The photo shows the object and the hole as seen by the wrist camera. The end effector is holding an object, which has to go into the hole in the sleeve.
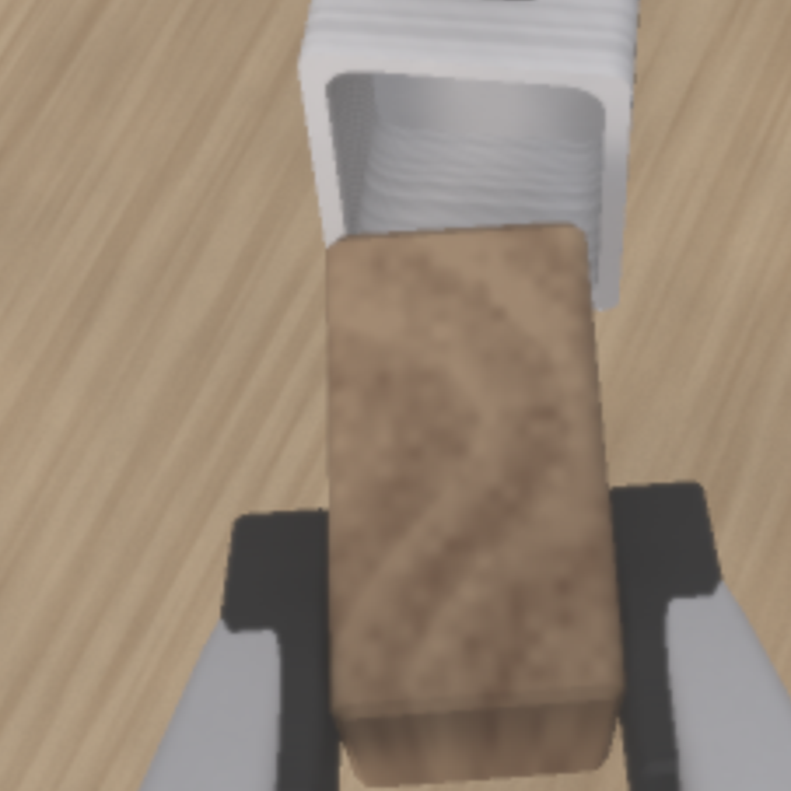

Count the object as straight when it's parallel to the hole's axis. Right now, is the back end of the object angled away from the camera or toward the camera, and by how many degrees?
Away from the camera, 8 degrees
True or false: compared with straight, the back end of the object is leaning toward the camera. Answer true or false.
false
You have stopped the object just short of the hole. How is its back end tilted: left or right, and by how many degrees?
Right, 10°
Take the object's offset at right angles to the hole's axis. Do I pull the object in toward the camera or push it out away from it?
Pull it in toward the camera, 2 mm.
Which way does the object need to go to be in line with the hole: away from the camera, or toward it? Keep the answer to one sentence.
It needs to go toward the camera.
